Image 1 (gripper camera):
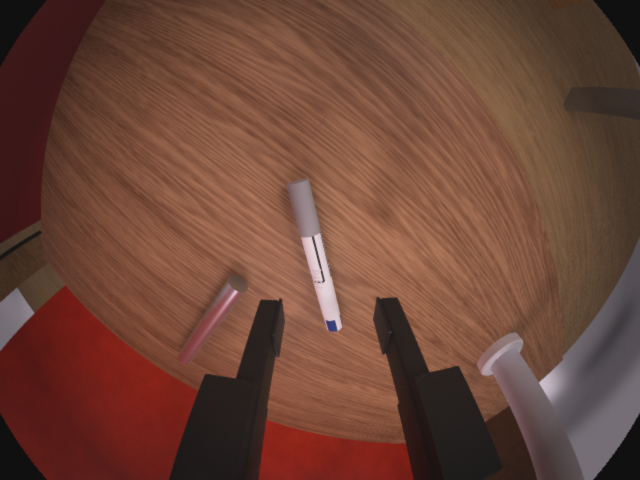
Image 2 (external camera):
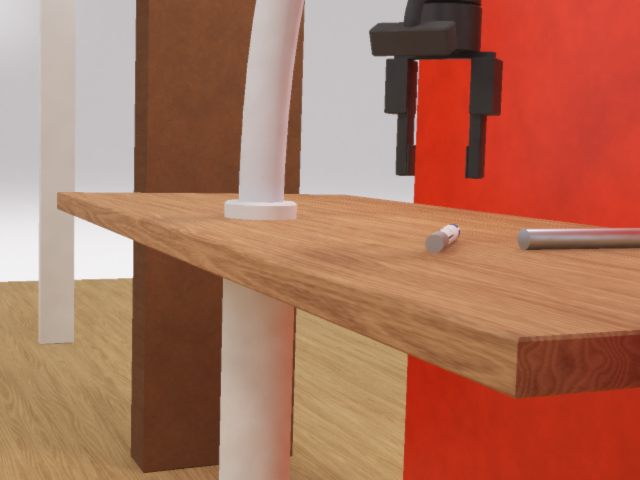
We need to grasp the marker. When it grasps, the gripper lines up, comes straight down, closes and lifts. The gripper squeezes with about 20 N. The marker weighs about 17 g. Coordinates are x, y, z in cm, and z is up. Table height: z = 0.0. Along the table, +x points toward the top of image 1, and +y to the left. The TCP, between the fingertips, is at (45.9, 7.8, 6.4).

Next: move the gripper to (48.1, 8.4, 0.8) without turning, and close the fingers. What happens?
It's held firmly, and lifts cleanly.

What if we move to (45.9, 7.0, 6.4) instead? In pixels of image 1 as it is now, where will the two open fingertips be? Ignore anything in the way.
(295, 310) and (386, 307)

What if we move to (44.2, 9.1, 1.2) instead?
(277, 283) and (343, 282)

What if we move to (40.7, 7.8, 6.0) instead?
(291, 355) and (363, 354)
